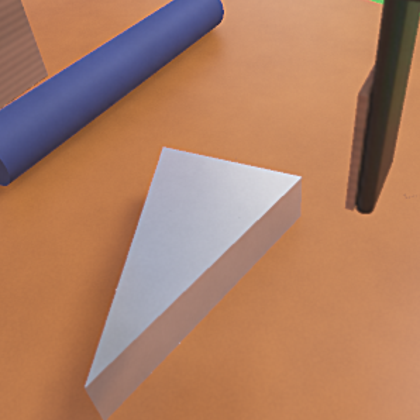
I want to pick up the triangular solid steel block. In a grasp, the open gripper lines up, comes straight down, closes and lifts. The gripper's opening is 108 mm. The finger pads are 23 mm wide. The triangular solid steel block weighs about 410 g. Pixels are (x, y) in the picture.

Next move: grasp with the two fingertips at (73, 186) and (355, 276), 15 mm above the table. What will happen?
It's held firmly, and lifts cleanly.
